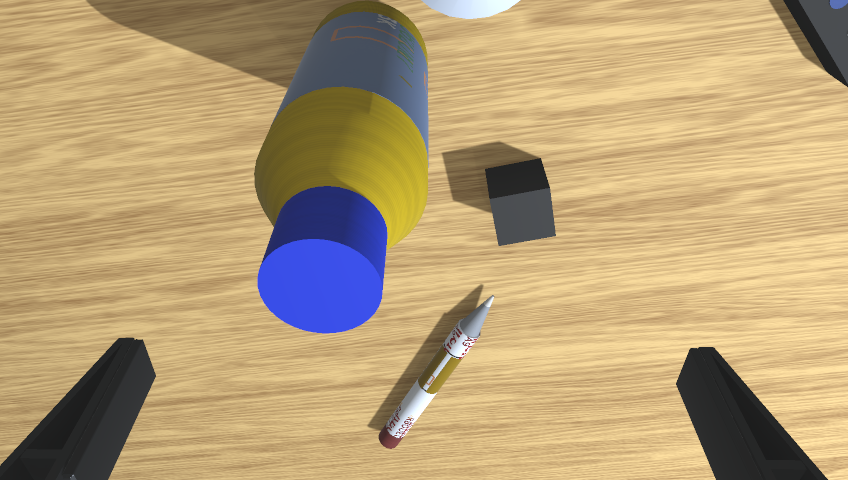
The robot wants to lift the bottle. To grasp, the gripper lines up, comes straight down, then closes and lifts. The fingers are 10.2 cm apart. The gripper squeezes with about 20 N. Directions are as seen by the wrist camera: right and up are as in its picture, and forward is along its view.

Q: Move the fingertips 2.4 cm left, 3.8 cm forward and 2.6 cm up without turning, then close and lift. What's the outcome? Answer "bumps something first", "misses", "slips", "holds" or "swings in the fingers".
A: holds

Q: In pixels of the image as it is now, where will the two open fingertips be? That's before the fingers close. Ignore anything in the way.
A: (124, 226) and (526, 233)

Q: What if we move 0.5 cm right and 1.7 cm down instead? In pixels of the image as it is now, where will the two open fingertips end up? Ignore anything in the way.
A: (178, 446) and (709, 454)

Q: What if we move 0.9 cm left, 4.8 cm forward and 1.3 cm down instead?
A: (196, 368) and (572, 374)
